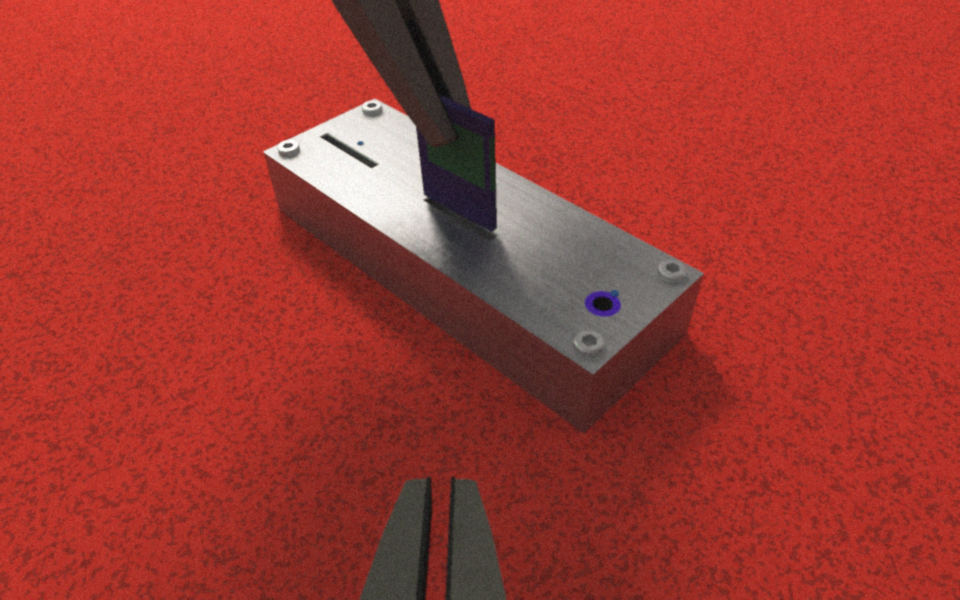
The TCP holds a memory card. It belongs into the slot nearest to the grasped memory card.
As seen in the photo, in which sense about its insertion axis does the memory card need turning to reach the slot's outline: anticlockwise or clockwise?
clockwise
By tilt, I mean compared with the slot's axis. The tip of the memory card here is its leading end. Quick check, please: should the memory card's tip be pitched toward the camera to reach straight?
Yes
